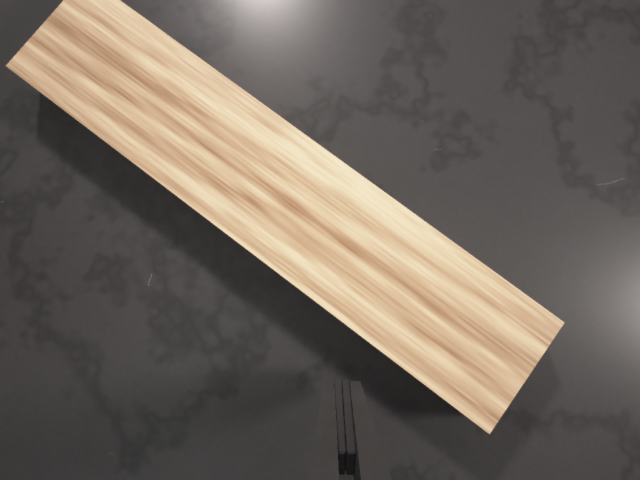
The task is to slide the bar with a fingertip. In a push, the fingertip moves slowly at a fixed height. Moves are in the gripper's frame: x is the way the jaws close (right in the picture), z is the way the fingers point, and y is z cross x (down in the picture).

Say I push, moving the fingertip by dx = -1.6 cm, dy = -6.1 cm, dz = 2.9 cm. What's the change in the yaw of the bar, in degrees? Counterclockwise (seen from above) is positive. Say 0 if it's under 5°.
17

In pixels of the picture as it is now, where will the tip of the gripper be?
[296, 189]

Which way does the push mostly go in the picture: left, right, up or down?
up
